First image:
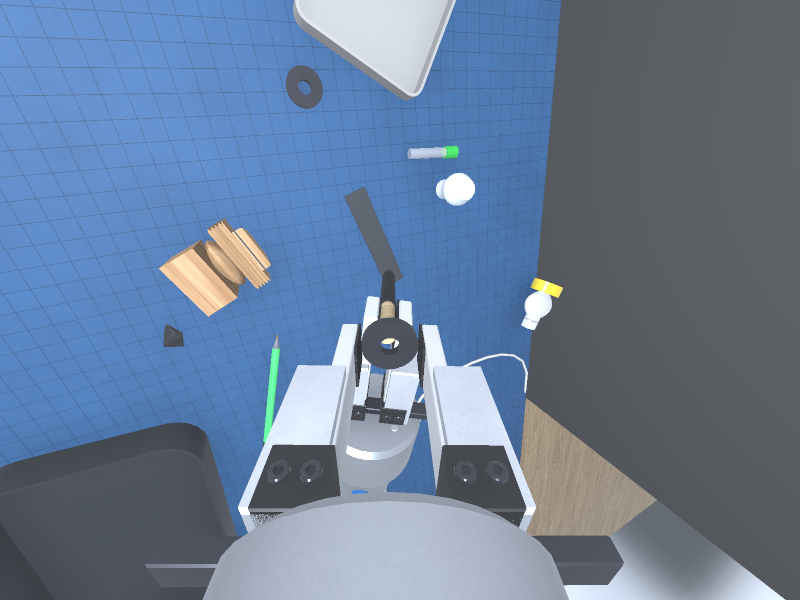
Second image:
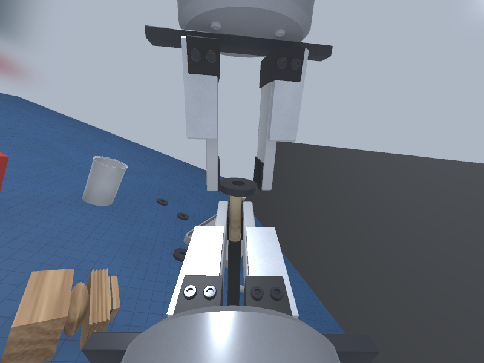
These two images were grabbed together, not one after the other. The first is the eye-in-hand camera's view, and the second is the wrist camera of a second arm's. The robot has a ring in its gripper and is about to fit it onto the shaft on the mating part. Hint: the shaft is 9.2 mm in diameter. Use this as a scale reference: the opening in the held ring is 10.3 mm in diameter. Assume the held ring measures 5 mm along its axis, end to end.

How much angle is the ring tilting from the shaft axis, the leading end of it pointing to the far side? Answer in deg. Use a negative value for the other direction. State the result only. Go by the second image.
+4.9

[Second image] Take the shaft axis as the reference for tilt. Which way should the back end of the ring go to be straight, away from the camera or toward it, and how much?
Away from the camera, 4.9 degrees.

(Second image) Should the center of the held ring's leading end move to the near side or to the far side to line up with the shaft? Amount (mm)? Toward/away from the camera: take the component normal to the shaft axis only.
Far side, 0.6 mm

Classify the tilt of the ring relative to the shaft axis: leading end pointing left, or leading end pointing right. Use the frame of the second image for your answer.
Left

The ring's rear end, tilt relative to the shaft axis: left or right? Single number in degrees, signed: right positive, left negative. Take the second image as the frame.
+3.5
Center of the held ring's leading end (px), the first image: (389, 340)
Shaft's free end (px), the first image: (386, 336)
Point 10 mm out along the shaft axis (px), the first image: (386, 346)
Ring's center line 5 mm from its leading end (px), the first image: (390, 346)
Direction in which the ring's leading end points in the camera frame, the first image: [-0.06, -0.45, 0.89]
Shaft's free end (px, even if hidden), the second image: (235, 193)
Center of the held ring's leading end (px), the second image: (238, 189)
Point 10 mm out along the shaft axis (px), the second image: (236, 180)
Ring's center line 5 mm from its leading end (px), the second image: (238, 183)
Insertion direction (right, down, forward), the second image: [-0.03, 0.97, 0.23]
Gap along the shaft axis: 3.2 mm
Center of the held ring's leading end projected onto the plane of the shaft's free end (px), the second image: (237, 193)
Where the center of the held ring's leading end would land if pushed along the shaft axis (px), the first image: (389, 338)
